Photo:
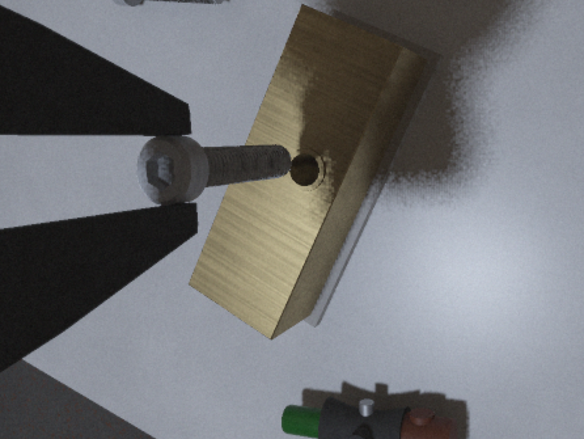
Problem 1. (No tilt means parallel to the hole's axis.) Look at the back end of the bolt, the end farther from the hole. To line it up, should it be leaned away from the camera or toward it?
Toward it
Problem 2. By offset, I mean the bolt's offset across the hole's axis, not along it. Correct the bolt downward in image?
Yes
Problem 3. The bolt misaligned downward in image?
No
